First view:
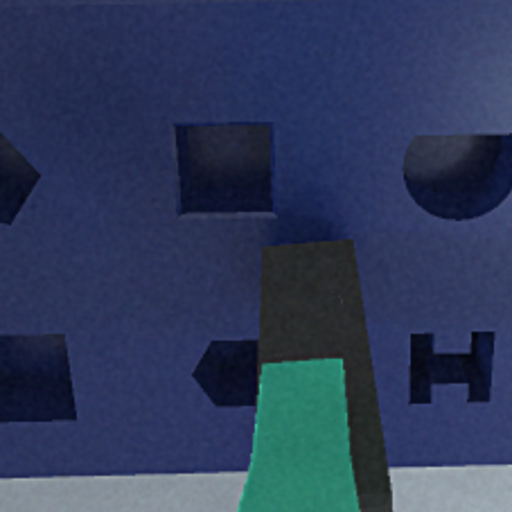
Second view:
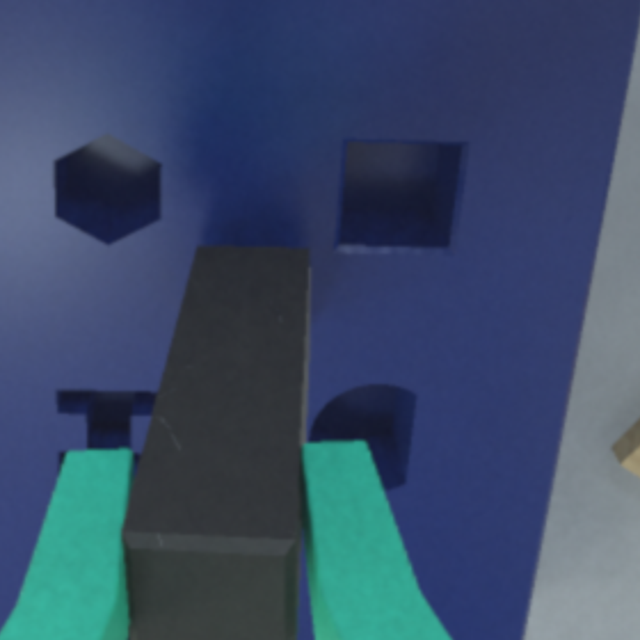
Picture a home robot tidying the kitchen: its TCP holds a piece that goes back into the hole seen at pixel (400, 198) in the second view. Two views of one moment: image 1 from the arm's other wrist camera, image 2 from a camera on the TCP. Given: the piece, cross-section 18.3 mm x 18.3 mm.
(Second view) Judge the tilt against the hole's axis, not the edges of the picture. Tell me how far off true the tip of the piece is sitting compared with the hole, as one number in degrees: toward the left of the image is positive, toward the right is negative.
-7°

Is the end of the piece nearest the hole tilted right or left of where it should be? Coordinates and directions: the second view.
right

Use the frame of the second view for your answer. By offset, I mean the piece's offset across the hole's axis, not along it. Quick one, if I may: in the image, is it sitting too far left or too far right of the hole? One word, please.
left

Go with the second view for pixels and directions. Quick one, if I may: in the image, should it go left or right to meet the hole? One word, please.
right

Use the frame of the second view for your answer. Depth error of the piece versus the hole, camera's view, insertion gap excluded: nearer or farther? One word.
farther

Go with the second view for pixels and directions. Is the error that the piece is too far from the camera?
Yes

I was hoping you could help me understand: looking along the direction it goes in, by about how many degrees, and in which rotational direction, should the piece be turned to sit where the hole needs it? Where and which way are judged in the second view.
4° clockwise

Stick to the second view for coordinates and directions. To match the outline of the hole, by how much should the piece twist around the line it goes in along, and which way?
Clockwise, 4°.

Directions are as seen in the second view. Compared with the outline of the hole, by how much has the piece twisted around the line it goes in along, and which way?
Anticlockwise, 4°.
